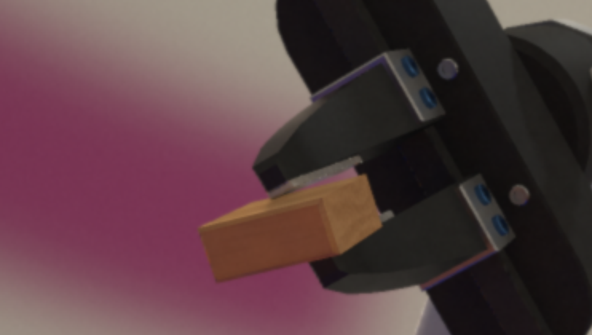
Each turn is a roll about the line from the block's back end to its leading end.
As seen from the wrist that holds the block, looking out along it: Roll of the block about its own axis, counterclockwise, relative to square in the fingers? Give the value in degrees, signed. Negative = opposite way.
15
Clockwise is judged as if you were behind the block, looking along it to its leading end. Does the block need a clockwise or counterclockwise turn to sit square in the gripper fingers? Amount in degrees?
15° clockwise
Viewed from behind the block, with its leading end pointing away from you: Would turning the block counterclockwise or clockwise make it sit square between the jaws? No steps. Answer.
Clockwise
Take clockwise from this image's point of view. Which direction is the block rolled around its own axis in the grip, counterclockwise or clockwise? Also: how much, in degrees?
15° clockwise
